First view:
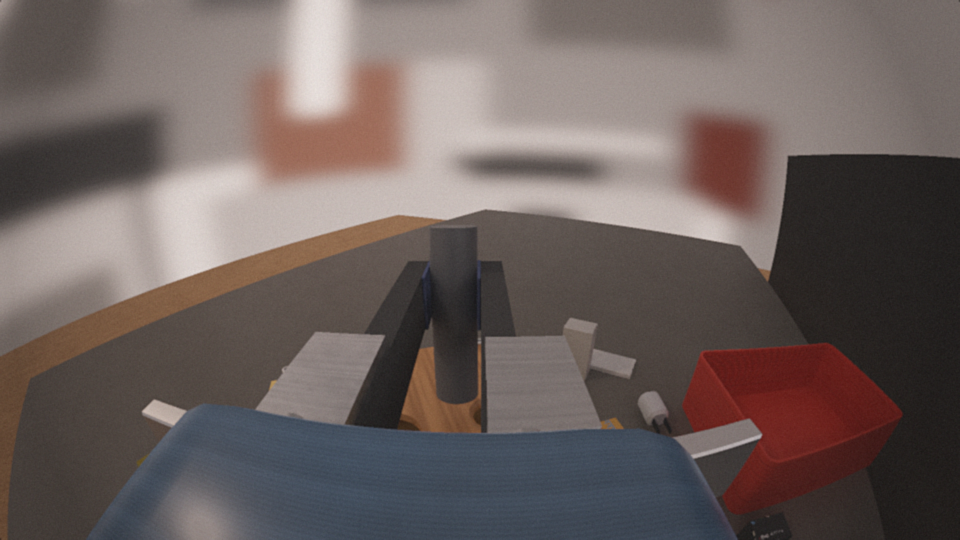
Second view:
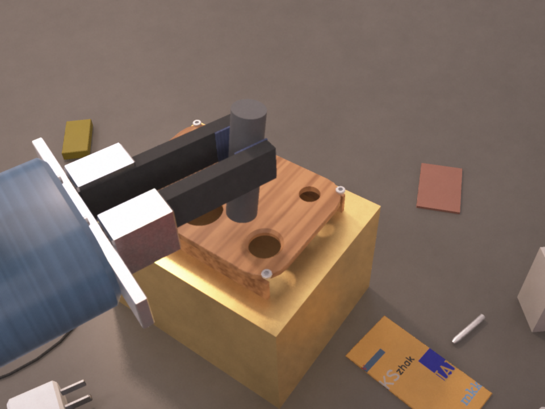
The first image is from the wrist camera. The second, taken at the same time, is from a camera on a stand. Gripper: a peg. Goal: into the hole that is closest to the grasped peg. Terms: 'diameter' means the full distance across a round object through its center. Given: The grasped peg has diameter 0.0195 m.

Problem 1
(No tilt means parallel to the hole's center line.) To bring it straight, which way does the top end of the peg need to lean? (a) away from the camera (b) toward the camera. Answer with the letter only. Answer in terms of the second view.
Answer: b
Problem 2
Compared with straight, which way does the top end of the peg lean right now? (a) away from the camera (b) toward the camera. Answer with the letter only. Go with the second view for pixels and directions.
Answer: a
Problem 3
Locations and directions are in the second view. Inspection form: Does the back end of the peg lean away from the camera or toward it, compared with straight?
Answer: The back end leans 4° away from the camera.
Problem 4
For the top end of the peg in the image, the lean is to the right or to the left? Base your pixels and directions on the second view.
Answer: right
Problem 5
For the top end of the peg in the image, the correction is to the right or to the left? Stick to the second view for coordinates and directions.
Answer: left
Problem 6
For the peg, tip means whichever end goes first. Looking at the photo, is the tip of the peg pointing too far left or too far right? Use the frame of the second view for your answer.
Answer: It's pointing too far left.
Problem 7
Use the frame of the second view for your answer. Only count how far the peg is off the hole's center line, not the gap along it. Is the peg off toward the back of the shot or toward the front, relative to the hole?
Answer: Toward the back
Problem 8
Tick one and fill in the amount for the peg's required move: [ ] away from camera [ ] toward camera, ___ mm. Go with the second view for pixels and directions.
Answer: Toward camera, 12.7 mm
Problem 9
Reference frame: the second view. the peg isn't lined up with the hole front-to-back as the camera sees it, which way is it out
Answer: back, away from the camera
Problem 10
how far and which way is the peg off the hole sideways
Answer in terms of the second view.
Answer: 12.5 mm left
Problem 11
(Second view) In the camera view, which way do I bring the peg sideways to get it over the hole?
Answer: To the right
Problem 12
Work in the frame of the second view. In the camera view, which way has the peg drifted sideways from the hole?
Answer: To the left
